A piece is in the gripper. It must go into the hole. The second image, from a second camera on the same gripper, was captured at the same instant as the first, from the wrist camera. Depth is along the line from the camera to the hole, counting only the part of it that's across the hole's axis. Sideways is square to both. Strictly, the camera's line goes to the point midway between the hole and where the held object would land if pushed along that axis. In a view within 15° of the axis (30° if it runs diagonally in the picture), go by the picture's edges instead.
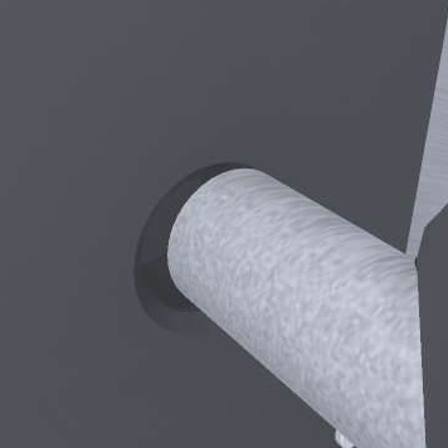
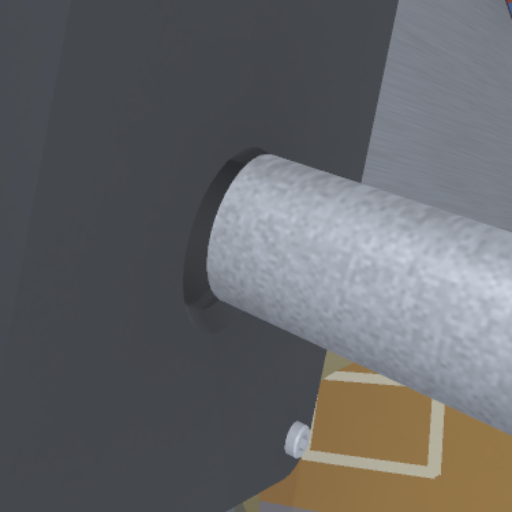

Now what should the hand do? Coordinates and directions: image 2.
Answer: Tilt the piece's back end 2° up in the image, pivoting on its tip. Move the piece 2 mm down in the image and 1 mm closer to the camera. Then guide it straight in.
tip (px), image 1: [230, 236]
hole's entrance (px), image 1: [214, 248]
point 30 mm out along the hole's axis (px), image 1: [394, 367]
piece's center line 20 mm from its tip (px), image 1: [339, 314]
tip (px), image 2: [249, 227]
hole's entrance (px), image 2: [234, 240]
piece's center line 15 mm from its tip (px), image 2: [402, 288]
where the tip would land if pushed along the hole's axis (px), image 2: [244, 226]
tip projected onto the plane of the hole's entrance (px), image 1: [228, 235]
